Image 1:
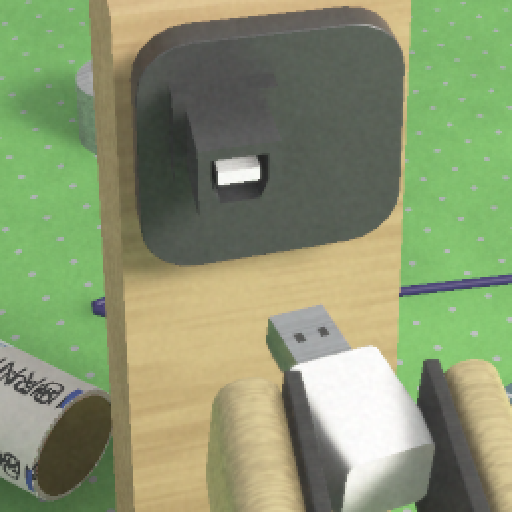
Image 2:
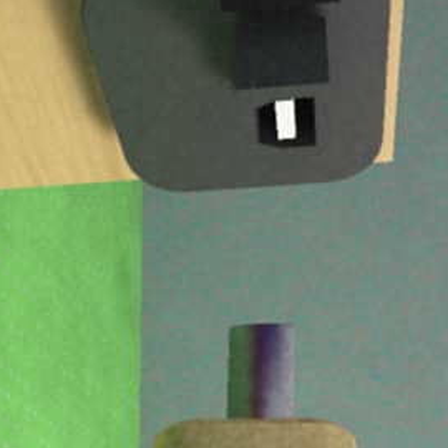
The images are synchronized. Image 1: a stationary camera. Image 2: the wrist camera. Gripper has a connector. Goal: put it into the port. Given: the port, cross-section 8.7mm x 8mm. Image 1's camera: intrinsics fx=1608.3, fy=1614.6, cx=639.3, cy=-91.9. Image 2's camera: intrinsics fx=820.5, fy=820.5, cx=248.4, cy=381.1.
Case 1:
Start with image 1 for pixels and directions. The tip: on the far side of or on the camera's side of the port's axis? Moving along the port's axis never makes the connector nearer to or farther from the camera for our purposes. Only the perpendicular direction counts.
Far side
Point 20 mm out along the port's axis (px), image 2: (289, 240)
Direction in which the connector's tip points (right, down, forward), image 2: [0.02, -0.95, 0.31]
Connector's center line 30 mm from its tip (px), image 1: (384, 476)
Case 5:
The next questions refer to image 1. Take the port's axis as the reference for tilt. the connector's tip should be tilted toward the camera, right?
no
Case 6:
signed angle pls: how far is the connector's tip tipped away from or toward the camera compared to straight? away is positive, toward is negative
-4.9°
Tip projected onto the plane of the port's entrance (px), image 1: (250, 197)
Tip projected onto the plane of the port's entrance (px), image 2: (260, 134)
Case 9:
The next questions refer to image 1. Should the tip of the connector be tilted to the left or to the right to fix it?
The tip should be tilted to the right.
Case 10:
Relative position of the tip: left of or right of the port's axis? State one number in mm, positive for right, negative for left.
0.6
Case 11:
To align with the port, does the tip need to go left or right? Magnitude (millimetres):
Left, 0.6 mm
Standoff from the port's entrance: 32.7 mm
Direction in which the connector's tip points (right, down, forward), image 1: [-0.55, -0.43, 0.72]
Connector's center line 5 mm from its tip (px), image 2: (260, 376)
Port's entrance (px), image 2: (285, 124)
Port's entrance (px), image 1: (240, 179)
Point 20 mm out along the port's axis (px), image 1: (264, 256)
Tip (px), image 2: (261, 335)
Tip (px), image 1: (292, 329)
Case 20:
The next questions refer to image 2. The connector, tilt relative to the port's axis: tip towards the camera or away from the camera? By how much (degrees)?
Towards, 11.2°
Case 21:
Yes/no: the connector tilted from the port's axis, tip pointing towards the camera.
Yes
